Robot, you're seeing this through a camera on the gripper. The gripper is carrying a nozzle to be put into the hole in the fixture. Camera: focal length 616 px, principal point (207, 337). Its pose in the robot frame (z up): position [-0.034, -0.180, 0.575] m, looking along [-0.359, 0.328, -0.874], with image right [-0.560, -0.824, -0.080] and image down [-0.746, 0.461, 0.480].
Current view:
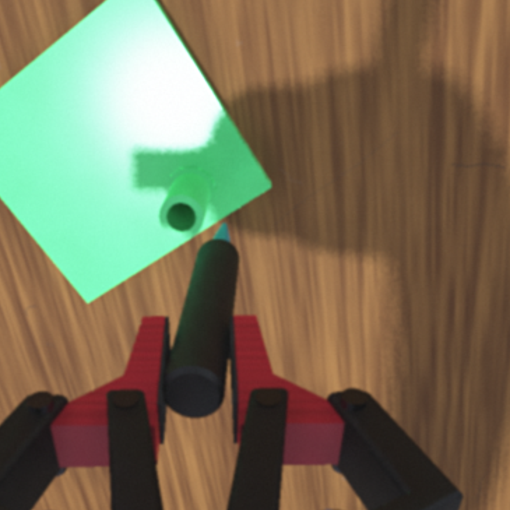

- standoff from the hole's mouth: 0 mm
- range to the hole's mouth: 20.4 cm
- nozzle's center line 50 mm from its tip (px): (211, 291)
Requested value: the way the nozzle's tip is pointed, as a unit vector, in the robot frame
[0.01, -0.02, -1.00]
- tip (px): (224, 225)
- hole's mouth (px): (181, 217)
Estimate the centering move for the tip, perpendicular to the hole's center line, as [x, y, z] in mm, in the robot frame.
[9.8, 10.4, 0.0]
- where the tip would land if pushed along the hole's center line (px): (224, 225)
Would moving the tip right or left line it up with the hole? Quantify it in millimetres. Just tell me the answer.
left, 14 mm
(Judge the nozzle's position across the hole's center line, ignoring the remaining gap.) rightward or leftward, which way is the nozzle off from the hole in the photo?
rightward
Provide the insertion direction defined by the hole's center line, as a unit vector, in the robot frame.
[0.00, 0.00, -1.00]
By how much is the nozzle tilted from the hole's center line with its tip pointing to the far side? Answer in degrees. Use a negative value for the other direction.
-1
